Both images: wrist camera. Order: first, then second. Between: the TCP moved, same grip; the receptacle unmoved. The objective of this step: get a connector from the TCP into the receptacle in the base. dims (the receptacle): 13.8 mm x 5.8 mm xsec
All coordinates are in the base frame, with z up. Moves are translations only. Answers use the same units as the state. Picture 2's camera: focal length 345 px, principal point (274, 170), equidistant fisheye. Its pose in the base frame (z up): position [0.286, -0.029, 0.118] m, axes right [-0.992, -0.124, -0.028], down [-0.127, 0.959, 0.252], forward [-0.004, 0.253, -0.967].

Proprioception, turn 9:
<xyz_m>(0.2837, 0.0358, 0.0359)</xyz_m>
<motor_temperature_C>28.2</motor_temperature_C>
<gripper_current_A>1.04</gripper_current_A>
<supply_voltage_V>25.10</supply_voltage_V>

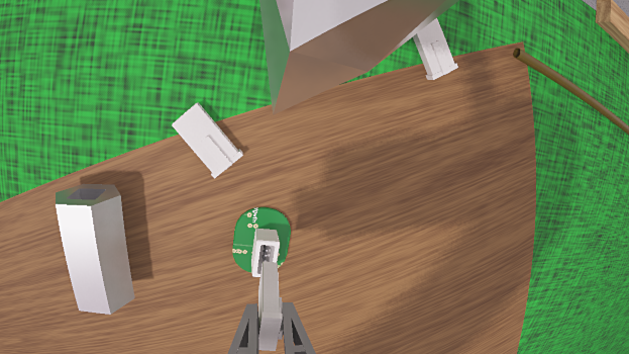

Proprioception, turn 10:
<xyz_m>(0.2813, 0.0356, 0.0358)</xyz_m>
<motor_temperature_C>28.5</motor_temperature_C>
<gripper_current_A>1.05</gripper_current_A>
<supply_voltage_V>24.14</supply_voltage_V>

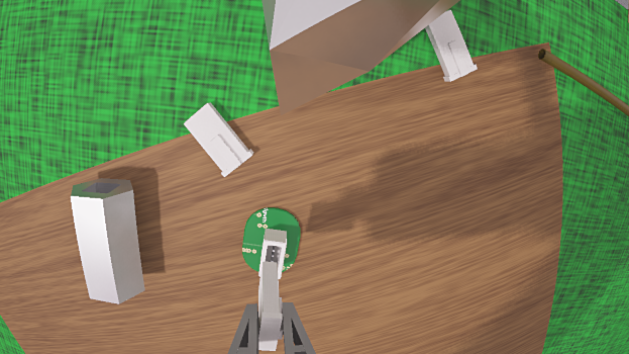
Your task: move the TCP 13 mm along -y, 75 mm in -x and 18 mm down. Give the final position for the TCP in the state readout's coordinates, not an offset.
(0.2063, 0.0226, 0.0178)
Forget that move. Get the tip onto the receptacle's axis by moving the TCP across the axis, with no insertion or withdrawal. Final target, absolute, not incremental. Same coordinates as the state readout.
(0.2798, 0.0412, 0.0358)
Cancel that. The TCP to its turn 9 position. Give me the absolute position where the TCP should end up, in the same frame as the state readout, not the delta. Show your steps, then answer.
Now at (0.2813, 0.0356, 0.0358)
Move by (0.0024, 0.0002, 0.0001)
x: 0.2813 + 0.0024 = 0.2837
y: 0.0356 + 0.0002 = 0.0358
z: 0.0358 + 0.0001 = 0.0359
Answer: (0.2837, 0.0358, 0.0359)
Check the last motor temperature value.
28.5 C
